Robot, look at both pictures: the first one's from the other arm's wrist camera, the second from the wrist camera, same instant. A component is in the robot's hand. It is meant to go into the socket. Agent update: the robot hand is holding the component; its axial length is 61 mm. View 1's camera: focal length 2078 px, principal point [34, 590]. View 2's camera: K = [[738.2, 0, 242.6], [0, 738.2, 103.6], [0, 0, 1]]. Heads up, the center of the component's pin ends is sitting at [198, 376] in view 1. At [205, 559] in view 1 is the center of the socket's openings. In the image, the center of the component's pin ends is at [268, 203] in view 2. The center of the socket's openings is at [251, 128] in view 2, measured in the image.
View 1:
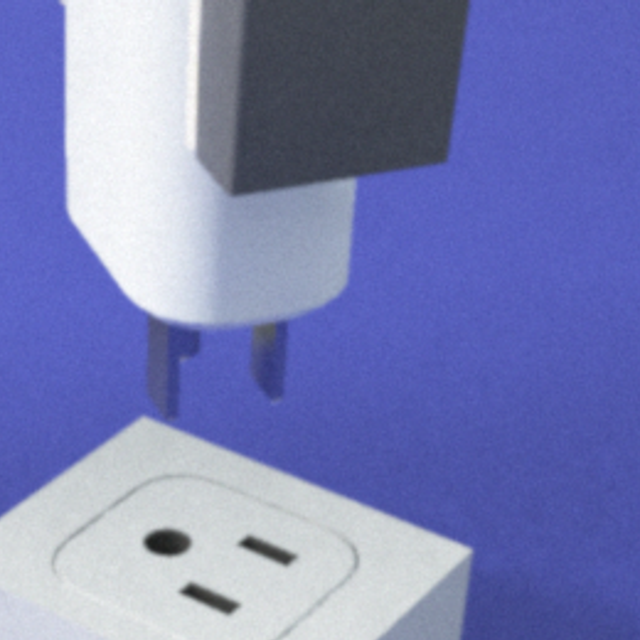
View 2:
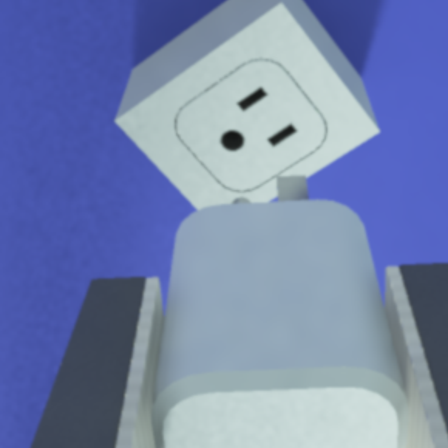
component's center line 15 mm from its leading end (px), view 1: [202, 260]
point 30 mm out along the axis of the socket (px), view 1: [214, 352]
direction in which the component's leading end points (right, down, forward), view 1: [0.01, 0.80, 0.60]
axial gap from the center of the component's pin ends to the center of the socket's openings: 29 mm
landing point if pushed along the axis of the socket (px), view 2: [264, 139]
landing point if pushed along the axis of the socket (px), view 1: [190, 579]
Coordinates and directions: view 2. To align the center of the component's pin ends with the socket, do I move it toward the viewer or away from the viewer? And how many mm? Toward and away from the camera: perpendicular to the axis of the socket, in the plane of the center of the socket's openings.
toward, 3 mm
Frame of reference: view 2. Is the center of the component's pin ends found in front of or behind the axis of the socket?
behind
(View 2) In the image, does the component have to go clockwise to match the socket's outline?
No.
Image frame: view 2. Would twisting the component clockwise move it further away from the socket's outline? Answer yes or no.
Yes
